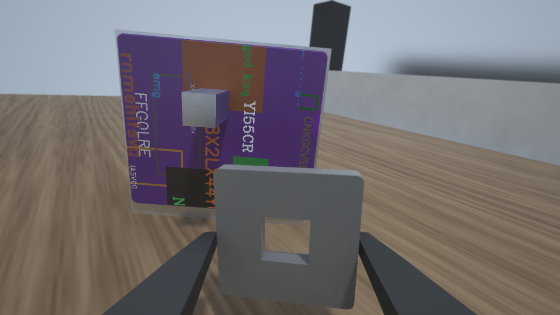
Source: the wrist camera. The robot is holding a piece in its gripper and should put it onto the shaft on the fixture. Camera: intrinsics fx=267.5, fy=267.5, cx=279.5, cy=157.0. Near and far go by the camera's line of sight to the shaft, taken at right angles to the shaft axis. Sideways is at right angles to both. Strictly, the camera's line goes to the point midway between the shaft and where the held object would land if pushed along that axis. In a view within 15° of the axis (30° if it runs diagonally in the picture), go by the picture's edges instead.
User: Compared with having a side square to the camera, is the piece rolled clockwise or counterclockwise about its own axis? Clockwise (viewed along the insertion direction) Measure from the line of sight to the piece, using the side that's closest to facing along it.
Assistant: Counterclockwise
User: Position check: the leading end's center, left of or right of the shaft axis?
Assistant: Right
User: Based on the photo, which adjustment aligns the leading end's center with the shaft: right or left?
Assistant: Left
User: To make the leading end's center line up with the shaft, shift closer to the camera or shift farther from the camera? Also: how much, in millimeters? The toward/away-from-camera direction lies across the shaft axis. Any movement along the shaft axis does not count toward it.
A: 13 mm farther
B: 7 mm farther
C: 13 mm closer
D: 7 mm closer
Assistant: C
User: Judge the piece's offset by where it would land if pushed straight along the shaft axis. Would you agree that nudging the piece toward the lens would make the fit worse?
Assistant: No
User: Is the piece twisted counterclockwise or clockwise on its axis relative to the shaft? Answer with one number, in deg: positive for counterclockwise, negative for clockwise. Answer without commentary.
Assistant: +4.7
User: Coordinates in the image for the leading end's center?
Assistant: [287, 231]
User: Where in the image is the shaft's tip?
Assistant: [198, 110]
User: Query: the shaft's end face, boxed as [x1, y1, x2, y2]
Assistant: [181, 91, 215, 128]
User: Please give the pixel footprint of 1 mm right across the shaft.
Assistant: 2.6
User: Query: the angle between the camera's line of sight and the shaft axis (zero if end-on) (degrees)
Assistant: 18.2°
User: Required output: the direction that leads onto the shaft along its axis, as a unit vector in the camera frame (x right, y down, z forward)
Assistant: [0.00, -0.30, 0.95]
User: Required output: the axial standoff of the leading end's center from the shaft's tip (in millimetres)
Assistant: 36 mm
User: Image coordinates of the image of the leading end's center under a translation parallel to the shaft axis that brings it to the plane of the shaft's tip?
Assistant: [285, 185]
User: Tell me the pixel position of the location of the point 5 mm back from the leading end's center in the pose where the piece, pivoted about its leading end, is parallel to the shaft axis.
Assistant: [287, 241]
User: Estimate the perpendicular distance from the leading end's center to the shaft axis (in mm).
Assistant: 47 mm
